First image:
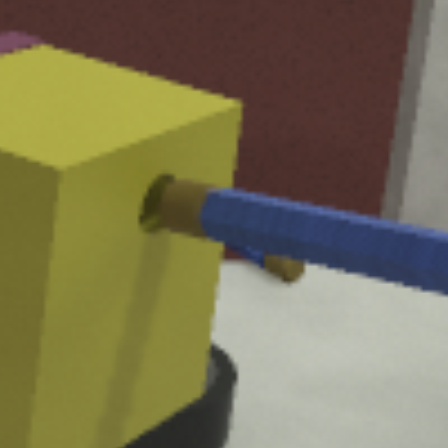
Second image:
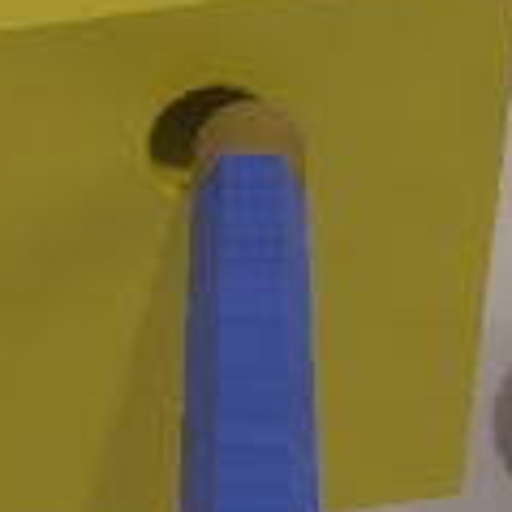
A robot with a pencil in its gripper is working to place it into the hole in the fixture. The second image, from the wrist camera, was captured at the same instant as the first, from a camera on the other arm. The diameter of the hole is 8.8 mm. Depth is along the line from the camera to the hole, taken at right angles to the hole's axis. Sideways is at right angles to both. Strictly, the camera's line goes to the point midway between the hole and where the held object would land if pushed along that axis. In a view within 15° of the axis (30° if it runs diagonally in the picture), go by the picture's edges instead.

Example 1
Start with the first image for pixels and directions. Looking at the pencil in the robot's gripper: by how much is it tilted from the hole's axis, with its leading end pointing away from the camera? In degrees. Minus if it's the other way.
17
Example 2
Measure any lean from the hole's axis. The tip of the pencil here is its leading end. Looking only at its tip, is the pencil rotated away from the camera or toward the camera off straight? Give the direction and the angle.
Away from the camera, 17°
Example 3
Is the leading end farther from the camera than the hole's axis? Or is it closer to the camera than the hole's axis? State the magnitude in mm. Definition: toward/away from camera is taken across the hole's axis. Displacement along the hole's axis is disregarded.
2.5 mm farther
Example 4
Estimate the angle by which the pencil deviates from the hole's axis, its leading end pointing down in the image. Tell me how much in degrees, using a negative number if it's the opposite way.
4
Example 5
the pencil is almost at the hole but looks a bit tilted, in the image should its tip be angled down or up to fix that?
its tip should be angled up.
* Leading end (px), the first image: [173, 204]
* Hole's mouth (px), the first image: [158, 205]
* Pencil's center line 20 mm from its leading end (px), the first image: [275, 226]
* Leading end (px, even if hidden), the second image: [248, 148]
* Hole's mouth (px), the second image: [209, 144]
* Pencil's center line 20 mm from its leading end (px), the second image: [248, 272]
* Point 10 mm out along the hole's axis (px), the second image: [240, 223]
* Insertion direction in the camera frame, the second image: [-0.14, -0.73, 0.67]
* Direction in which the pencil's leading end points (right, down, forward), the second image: [0.11, -0.62, 0.78]
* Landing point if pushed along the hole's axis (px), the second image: [245, 140]
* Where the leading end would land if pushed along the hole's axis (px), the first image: [167, 202]
